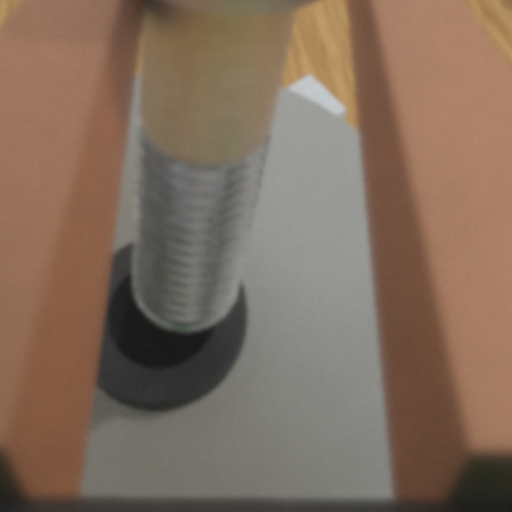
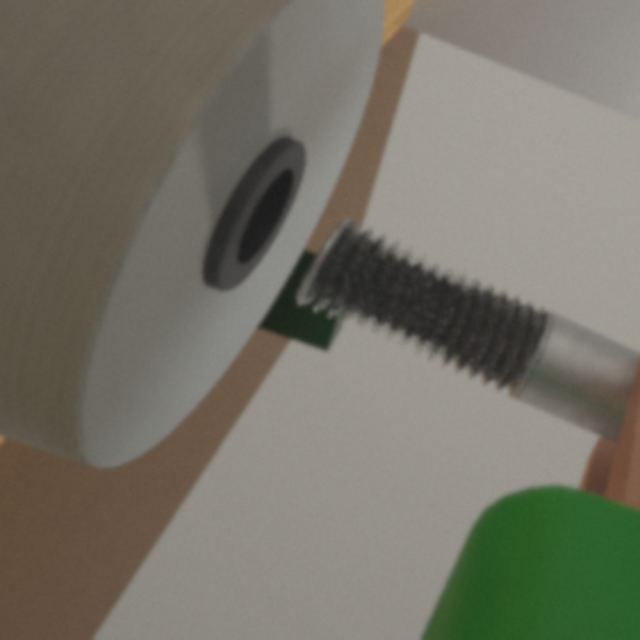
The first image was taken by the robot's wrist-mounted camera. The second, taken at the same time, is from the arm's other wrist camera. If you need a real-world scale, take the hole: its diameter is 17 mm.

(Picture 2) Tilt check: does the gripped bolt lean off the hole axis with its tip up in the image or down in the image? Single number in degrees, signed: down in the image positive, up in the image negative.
-4
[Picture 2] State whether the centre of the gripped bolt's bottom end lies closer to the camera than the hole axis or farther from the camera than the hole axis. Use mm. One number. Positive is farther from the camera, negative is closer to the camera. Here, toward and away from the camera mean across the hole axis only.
2
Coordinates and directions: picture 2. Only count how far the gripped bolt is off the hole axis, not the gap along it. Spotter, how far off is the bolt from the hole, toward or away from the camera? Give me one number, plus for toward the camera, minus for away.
-2 mm
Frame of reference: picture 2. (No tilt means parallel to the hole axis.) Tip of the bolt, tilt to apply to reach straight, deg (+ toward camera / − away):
-4°
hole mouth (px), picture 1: [162, 310]
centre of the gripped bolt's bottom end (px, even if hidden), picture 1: [185, 279]
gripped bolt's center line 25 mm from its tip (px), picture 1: [198, 180]
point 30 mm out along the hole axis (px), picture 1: [150, 202]
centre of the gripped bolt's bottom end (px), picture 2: [321, 258]
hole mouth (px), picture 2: [267, 215]
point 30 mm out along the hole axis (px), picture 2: [438, 277]
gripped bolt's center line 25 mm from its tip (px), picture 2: [456, 319]
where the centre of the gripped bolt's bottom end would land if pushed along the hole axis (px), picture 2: [260, 236]
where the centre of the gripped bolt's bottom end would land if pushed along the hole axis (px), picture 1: [188, 313]
